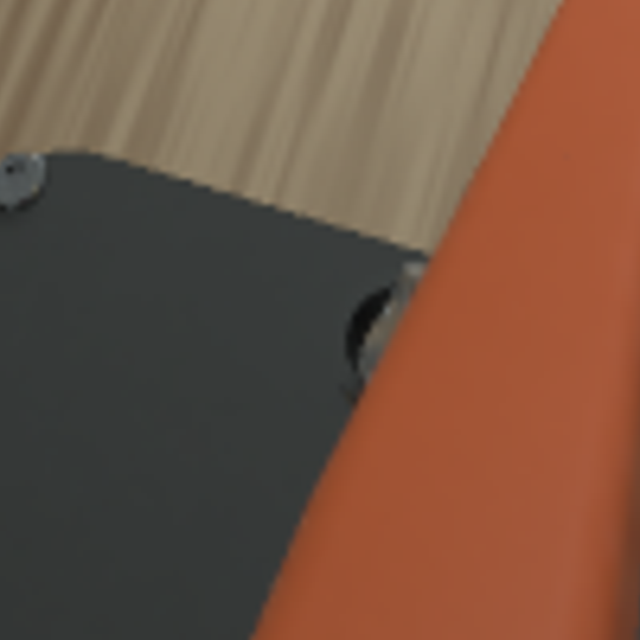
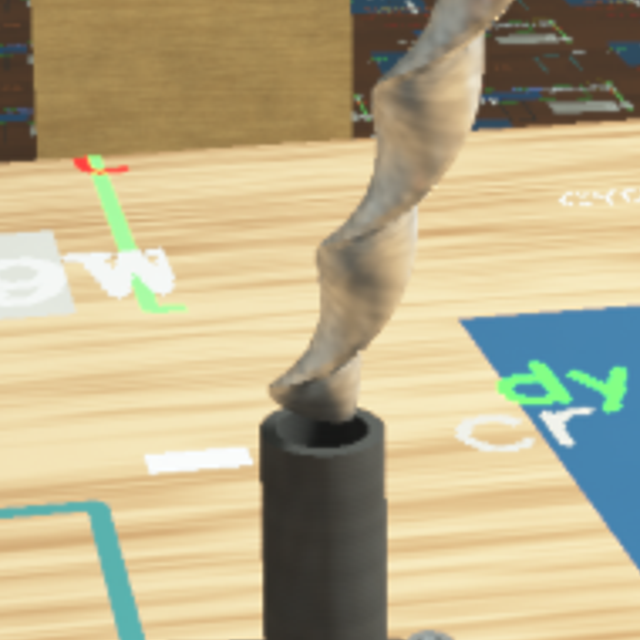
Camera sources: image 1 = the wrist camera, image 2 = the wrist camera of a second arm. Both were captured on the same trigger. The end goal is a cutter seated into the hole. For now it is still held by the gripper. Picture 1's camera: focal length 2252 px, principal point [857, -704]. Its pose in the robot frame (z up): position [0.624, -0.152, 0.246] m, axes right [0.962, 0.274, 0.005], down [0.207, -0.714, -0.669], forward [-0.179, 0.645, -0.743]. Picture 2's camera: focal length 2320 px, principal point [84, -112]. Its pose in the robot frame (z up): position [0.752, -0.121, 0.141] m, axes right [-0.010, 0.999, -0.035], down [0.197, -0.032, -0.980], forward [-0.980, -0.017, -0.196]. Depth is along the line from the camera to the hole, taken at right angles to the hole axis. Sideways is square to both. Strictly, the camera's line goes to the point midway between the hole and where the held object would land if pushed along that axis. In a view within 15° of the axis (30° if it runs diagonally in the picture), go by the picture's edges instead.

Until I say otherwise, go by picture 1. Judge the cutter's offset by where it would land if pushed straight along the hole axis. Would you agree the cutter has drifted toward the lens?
Yes
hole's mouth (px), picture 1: [394, 335]
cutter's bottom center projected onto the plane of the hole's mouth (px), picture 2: [311, 431]
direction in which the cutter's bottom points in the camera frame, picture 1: [-0.56, 0.58, 0.59]

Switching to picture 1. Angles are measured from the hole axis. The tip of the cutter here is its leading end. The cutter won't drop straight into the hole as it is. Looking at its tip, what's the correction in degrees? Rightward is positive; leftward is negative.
+29°

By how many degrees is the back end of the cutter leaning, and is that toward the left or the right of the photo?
29°, toward the right.
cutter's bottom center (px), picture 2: [310, 401]
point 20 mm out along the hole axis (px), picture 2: [318, 194]
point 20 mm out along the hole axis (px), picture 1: [353, 244]
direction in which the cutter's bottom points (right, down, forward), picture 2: [-0.15, 0.72, 0.68]
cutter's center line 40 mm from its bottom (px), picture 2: [434, 74]
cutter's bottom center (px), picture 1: [389, 338]
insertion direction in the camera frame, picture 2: [0.04, 0.98, 0.20]
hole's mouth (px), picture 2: [322, 428]
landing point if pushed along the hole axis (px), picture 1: [394, 349]
